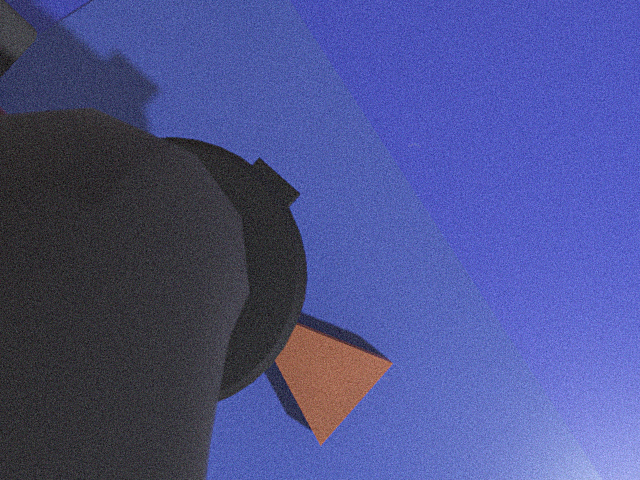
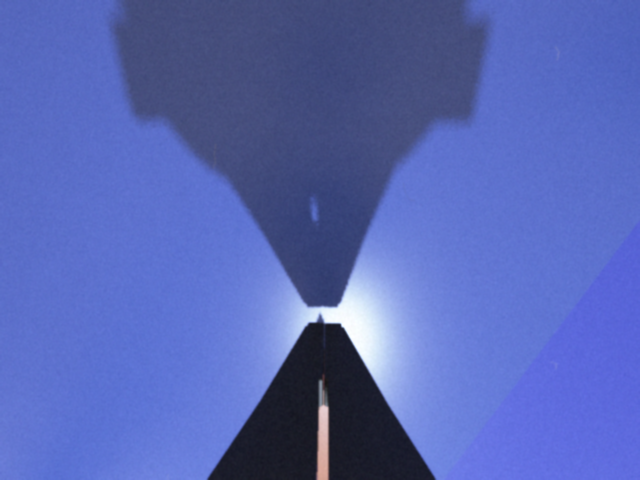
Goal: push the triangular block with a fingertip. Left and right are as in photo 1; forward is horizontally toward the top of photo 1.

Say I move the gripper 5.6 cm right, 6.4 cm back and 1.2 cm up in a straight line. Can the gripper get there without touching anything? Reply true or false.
false
